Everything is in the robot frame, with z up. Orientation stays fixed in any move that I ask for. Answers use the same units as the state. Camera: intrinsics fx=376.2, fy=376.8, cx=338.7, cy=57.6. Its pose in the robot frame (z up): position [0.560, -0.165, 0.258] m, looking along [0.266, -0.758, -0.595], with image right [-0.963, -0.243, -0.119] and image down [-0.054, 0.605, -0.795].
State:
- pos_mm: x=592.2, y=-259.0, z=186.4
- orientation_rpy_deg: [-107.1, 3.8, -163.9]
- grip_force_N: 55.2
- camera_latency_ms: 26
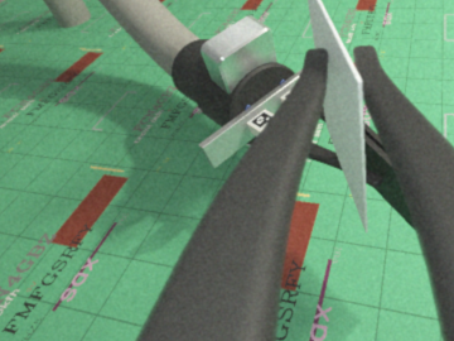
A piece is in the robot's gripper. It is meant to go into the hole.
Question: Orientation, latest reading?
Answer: [-107.1, 3.8, -163.9]

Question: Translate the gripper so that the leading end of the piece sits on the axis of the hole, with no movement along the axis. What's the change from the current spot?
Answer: x=-16.6, y=-28.8, z=1.5
